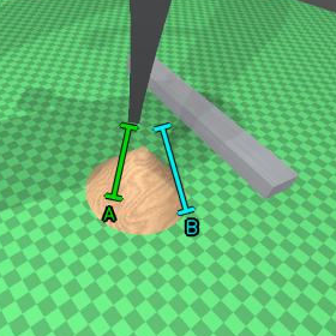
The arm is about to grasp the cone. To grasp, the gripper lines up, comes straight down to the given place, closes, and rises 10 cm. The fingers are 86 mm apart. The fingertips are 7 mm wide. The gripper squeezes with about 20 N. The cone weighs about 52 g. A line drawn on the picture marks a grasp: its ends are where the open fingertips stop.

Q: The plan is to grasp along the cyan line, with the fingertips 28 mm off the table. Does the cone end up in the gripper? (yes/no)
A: no
